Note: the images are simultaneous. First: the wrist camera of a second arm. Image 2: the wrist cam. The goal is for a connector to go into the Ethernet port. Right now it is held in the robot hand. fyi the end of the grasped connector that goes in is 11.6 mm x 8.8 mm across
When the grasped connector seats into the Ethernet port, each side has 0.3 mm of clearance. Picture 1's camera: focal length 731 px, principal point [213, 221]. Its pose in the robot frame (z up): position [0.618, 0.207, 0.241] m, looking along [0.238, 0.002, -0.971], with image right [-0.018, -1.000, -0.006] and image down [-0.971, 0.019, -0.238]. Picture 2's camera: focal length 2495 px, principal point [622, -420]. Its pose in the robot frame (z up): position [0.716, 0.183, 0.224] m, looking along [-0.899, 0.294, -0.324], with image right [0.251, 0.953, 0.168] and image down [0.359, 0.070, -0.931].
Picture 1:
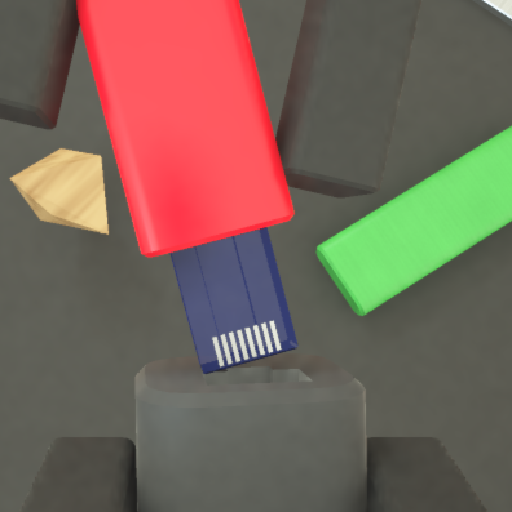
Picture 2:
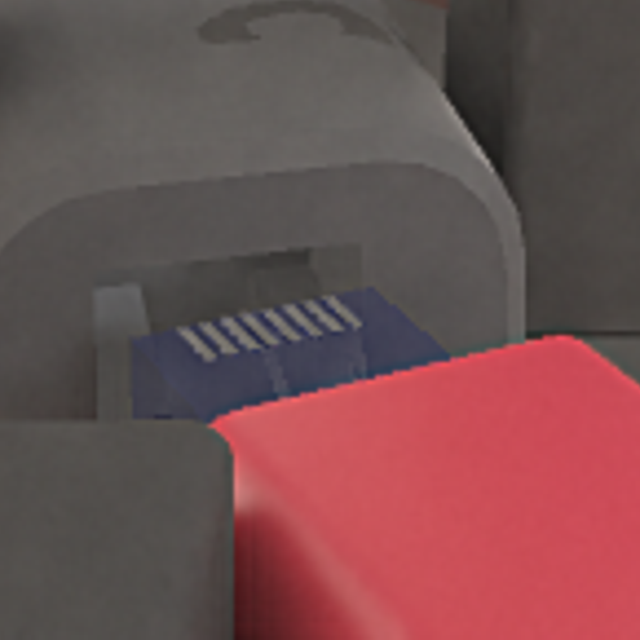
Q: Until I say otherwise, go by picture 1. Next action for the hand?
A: Swing the connector's rear end 14° right and 2° away from the camera, pivoting on its tip. Shift the connector 0.9 mm right and 1.3 mm towards the camera. Then guide it straight in.
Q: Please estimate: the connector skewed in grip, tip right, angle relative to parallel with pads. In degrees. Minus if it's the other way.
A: 28
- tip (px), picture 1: [247, 356]
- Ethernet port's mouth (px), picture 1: [255, 376]
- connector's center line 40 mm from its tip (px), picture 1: [163, 37]
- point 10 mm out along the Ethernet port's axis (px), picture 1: [253, 293]
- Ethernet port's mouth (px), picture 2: [231, 331]
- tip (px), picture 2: [252, 379]
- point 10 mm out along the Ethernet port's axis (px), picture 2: [263, 430]
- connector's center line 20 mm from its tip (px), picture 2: [448, 582]
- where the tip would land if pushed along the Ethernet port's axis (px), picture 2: [246, 358]
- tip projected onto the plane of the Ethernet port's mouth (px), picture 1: [248, 374]
